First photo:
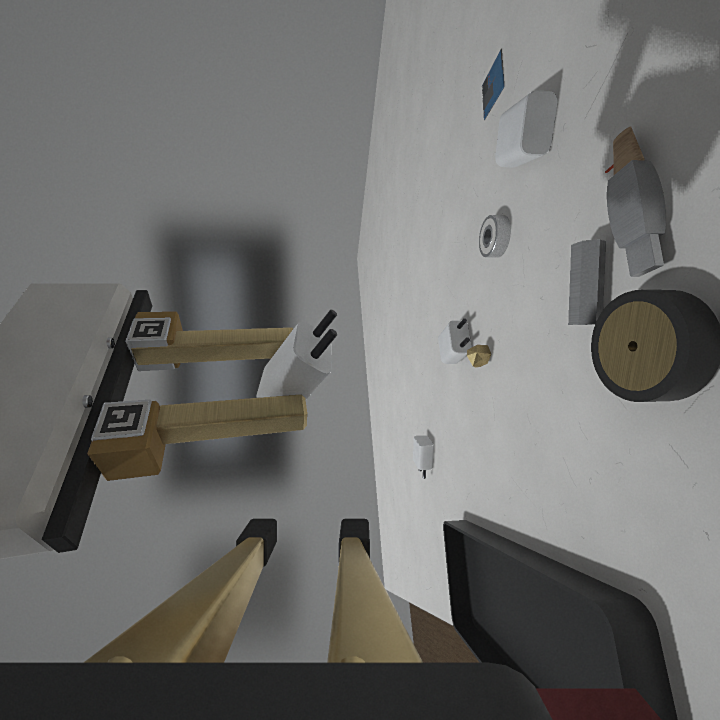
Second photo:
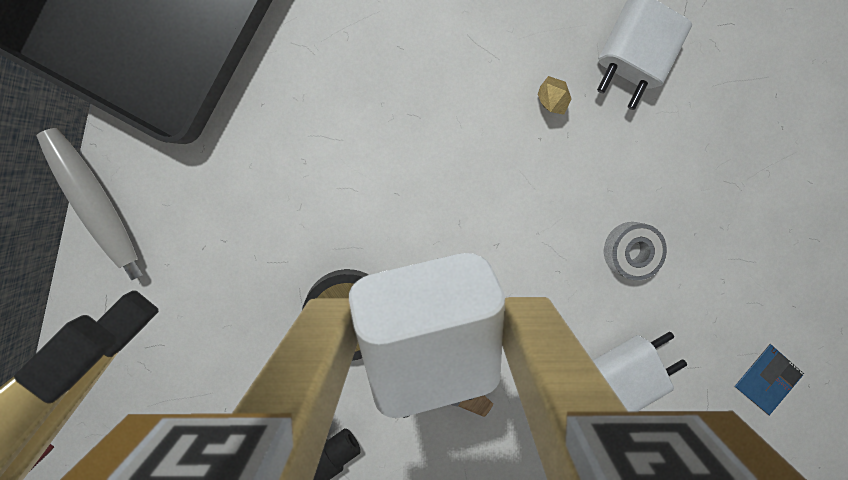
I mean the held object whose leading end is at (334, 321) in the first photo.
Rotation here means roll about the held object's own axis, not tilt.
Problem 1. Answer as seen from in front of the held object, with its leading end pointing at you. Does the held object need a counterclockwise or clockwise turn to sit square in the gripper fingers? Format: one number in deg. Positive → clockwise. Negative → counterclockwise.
-14.5

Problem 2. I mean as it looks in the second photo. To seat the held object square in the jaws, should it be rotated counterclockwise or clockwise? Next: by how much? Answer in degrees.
14.5° clockwise

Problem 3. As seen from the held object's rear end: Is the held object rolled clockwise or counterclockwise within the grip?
Counterclockwise

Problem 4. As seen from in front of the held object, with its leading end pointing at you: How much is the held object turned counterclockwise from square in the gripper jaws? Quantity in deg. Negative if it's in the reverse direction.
-14.5
